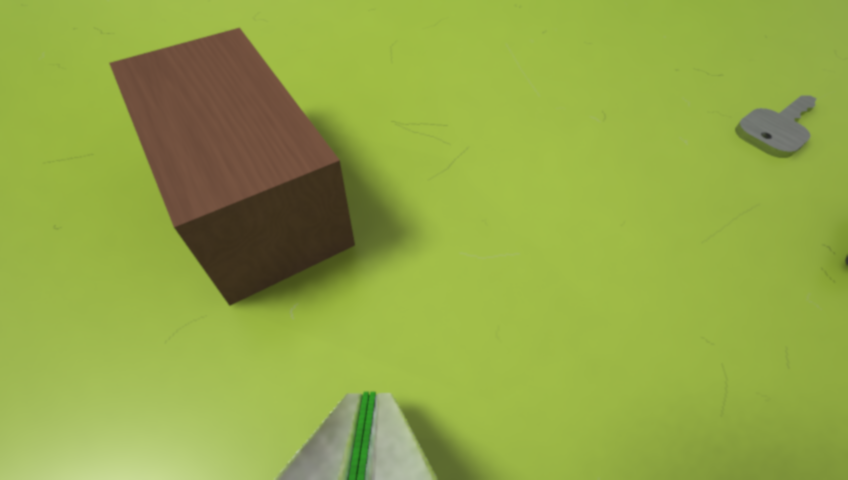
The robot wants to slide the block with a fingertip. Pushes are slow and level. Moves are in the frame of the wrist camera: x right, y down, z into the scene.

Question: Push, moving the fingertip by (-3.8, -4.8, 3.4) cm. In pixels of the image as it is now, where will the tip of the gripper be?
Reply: (260, 207)

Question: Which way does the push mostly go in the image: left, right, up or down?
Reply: up

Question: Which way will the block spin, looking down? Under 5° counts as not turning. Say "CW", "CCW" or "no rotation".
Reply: no rotation

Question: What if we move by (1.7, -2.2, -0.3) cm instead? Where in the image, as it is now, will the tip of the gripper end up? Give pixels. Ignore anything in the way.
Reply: (444, 310)

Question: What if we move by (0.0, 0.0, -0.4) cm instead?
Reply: (366, 410)
